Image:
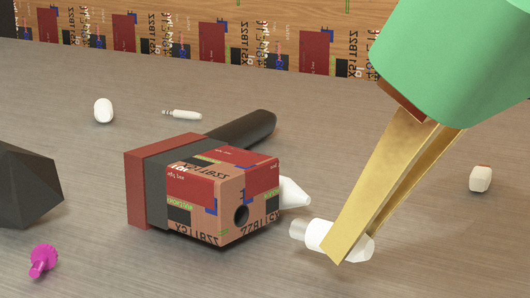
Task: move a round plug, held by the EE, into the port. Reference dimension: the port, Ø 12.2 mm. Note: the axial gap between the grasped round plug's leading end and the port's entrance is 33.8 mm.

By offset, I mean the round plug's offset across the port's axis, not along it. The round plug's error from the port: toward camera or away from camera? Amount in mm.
Away from camera, 3.8 mm.
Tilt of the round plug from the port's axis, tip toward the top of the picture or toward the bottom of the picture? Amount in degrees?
Down, 1.2°
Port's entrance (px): x=241, y=215
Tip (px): x=292, y=227
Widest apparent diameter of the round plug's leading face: 14 px
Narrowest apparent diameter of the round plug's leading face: 7 px
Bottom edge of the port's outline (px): x=238, y=225
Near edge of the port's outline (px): x=235, y=213
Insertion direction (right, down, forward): [-0.78, -0.19, 0.60]
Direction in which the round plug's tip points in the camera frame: [-0.80, -0.18, 0.57]
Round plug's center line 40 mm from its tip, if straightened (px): x=353, y=246
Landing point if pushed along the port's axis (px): x=246, y=212
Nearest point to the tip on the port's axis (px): x=287, y=230
